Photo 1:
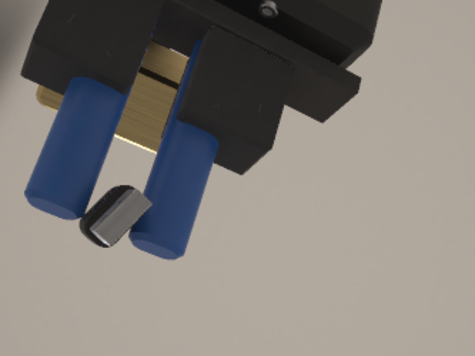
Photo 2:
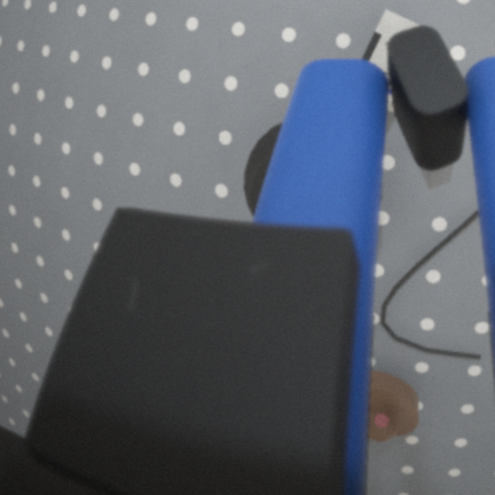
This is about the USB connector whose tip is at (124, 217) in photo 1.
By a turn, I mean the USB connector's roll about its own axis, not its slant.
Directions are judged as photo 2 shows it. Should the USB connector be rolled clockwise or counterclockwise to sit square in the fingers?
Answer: Clockwise
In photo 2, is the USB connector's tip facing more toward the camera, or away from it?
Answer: Away
